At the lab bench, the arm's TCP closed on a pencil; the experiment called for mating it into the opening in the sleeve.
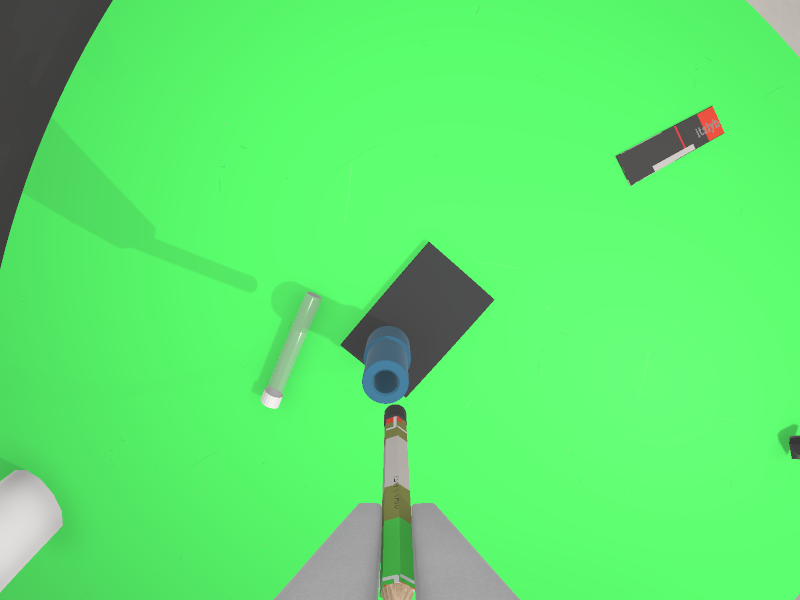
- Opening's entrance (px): (385, 382)
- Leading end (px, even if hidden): (395, 412)
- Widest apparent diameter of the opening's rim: 25 px
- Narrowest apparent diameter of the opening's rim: 23 px
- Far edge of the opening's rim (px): (385, 394)
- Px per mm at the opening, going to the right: 2.2
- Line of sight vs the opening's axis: 20°
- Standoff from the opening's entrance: 28.1 mm
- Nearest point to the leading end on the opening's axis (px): (383, 406)
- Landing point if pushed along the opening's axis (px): (395, 388)
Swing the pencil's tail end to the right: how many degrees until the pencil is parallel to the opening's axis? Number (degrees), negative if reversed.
-1
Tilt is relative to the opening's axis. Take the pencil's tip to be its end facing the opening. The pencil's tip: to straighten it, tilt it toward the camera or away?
Away, by 4°.
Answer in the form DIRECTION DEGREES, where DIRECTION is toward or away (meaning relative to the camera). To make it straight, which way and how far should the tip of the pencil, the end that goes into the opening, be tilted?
away 4
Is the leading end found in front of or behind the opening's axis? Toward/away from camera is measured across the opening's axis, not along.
Behind
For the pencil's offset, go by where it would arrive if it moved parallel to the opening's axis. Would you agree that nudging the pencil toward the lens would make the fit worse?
No
